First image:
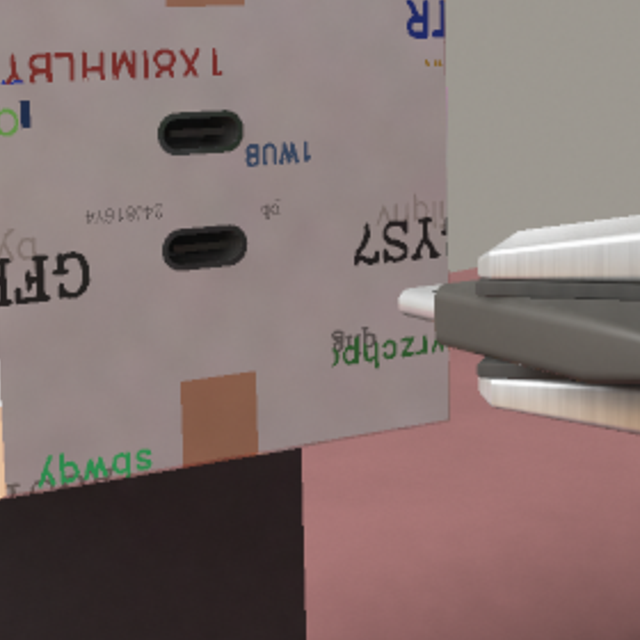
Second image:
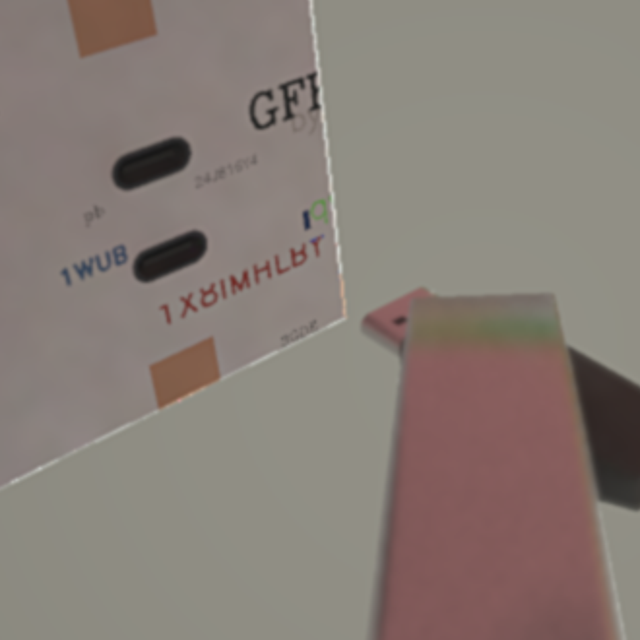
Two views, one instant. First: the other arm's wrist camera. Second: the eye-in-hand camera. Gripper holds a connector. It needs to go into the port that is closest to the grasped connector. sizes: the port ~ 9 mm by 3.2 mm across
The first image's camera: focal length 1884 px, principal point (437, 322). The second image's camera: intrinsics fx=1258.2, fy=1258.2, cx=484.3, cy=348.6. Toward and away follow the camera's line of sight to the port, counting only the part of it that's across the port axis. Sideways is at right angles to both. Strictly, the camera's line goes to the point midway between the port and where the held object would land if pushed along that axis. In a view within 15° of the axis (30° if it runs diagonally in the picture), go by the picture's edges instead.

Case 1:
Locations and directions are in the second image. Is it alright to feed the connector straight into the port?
Yes. It's lined up and straight, so guide it straight in.
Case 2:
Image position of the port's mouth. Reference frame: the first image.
(205, 247)
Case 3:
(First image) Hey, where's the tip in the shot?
(435, 298)
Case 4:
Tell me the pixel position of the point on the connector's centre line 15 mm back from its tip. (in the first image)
(538, 321)
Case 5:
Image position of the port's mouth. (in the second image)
(152, 163)
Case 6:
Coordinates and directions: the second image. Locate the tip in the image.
(393, 310)
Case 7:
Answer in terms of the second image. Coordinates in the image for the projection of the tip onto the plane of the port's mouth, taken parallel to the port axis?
(152, 163)
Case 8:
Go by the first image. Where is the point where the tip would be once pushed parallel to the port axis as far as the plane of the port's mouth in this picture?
(204, 247)
